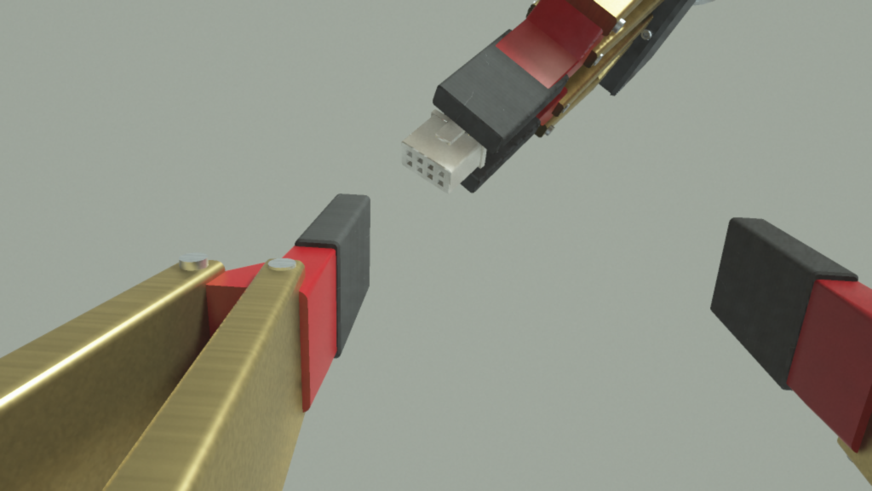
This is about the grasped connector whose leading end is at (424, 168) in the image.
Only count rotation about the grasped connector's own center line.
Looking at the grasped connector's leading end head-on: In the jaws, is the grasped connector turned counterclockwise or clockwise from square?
counterclockwise
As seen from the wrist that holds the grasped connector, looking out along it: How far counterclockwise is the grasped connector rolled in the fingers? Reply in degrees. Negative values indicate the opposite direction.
-14
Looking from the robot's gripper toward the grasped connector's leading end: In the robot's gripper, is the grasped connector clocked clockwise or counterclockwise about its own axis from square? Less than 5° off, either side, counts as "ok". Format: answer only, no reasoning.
clockwise
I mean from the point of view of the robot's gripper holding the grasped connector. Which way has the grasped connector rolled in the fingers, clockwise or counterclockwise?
clockwise
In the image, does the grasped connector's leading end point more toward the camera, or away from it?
toward
